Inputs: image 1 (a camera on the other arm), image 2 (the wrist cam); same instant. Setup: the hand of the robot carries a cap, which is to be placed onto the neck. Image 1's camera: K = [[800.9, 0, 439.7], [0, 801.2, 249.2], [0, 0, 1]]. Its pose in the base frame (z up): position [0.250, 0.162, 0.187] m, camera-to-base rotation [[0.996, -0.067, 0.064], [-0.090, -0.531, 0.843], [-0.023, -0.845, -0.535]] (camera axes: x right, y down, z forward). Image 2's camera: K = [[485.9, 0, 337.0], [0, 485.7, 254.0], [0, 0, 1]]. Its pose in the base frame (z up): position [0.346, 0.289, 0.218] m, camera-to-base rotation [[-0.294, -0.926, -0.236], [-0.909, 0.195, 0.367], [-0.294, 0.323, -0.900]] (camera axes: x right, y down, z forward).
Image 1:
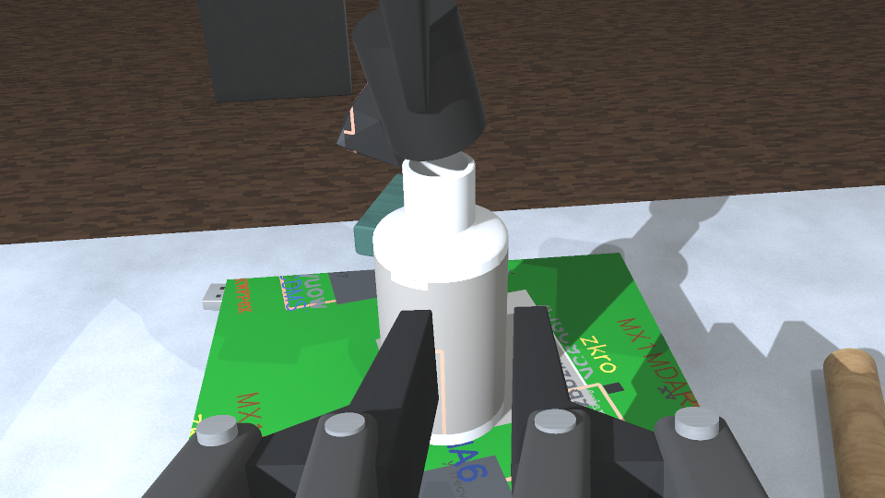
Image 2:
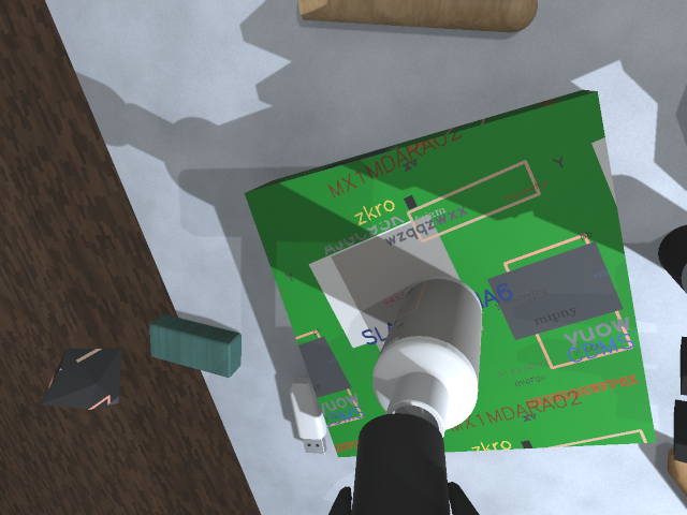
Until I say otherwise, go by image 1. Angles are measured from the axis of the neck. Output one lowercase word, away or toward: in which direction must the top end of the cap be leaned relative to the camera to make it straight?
away

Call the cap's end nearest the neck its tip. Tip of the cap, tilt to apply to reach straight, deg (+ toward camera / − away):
8°

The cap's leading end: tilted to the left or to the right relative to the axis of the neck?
Right

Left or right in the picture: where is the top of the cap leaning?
Left

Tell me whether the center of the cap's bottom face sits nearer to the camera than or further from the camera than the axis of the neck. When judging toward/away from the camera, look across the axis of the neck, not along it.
Further

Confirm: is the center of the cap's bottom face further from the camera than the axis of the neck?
Yes
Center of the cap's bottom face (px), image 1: x=438, y=132
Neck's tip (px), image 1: x=438, y=163
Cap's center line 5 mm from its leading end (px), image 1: x=432, y=113
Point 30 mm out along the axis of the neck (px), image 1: x=435, y=35
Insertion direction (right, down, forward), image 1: [0.02, 0.84, 0.53]
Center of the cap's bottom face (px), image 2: x=400, y=441
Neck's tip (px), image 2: x=413, y=426
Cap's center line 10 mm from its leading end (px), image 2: x=400, y=475
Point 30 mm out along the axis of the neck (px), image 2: x=393, y=511
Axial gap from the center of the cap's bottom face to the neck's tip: 6.6 mm
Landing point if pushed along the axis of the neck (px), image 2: x=404, y=426
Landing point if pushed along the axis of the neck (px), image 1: x=438, y=158
